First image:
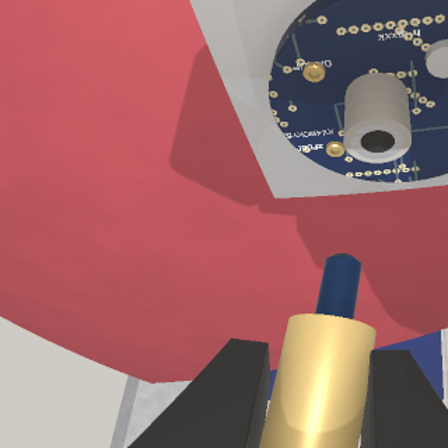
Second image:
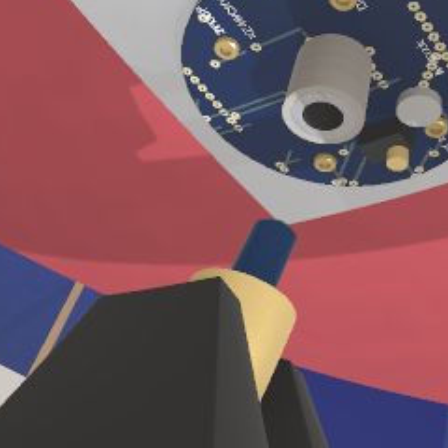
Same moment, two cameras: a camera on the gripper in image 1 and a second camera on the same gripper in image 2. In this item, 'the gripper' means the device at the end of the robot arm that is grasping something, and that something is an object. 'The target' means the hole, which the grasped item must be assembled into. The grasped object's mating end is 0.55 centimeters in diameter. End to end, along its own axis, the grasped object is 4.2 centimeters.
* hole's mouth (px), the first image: (377, 141)
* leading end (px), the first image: (344, 258)
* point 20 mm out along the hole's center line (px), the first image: (378, 237)
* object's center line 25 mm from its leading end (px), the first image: (313, 422)
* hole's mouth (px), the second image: (322, 116)
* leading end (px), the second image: (276, 228)
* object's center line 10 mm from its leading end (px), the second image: (245, 294)
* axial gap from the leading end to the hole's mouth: 24.2 mm
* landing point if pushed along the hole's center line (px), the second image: (312, 91)
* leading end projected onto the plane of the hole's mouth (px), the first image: (349, 139)

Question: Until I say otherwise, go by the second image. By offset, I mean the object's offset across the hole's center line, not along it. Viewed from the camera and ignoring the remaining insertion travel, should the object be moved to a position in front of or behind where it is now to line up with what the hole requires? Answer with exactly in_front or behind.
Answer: behind

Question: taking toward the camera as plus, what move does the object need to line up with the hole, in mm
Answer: -4.7 mm

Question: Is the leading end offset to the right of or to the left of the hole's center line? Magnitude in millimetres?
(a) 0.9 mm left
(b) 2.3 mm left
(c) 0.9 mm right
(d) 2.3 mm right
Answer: b

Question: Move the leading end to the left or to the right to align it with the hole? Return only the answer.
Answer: right

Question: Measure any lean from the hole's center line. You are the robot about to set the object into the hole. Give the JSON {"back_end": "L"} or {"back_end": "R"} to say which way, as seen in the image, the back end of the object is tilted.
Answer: {"back_end": "L"}

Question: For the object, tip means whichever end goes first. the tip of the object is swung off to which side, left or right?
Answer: right

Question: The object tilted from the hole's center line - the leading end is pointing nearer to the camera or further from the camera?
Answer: further
